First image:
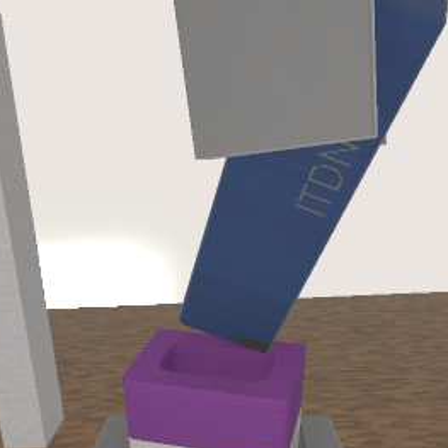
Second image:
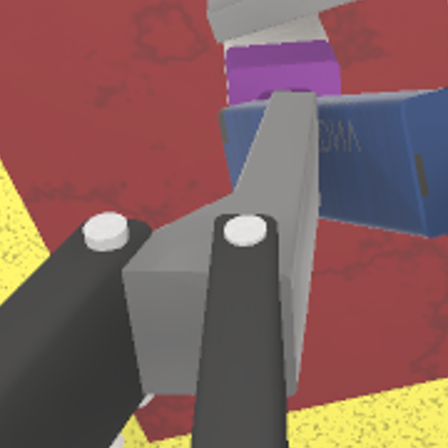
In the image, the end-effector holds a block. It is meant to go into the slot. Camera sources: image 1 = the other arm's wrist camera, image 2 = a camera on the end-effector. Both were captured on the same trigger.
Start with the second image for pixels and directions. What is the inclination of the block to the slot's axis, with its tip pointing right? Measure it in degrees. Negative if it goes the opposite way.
-24
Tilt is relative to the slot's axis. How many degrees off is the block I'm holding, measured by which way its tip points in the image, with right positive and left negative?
-24°
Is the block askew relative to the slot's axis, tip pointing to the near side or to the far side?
Far side
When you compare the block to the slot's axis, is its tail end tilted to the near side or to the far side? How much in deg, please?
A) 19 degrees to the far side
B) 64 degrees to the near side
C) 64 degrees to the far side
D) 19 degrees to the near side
D
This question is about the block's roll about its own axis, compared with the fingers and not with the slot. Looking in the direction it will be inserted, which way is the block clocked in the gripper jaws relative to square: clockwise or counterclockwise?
Counterclockwise
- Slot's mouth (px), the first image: x=217, y=361
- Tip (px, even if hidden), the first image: x=228, y=322
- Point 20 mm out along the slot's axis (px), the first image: x=216, y=253
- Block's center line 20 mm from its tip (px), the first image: x=258, y=247
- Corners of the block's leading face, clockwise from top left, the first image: x=191, y=291, x=274, y=321, x=266, y=354, x=178, y=322
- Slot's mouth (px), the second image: x=288, y=138
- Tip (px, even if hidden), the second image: x=247, y=152
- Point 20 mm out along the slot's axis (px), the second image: x=299, y=188
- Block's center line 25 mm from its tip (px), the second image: x=310, y=155
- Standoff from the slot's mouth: 4 mm
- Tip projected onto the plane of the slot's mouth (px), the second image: x=246, y=142
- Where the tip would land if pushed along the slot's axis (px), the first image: x=228, y=342
